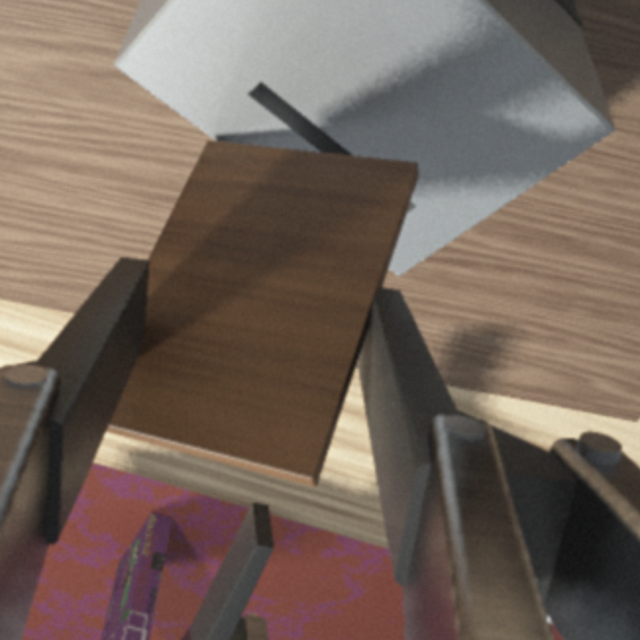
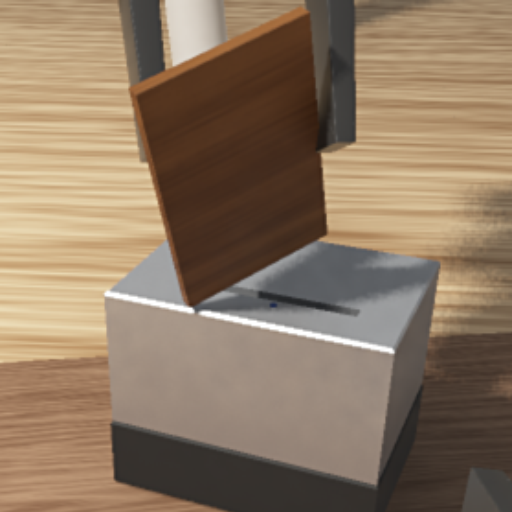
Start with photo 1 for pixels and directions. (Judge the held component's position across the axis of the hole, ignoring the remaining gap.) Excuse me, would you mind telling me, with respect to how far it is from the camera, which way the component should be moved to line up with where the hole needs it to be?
Farther from the camera
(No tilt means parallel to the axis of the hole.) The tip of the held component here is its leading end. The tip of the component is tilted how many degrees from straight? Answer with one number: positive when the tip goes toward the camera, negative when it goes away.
+14°
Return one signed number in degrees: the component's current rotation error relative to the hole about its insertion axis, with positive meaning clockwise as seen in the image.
-52
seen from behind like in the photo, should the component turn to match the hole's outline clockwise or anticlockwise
clockwise
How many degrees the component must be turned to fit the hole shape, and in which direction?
52° clockwise
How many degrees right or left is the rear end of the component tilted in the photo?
14° left.
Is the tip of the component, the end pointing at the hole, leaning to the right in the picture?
Yes
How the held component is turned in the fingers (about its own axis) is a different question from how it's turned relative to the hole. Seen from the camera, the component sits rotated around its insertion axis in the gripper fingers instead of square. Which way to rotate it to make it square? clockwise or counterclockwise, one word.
clockwise
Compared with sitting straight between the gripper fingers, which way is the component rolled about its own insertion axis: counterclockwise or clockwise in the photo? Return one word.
counterclockwise
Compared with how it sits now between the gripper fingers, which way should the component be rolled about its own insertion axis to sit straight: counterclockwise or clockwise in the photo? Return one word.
clockwise
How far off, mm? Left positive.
5 mm
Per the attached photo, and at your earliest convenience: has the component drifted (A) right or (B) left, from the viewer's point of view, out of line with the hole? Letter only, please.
B
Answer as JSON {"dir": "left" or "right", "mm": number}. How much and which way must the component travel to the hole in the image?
{"dir": "right", "mm": 5}
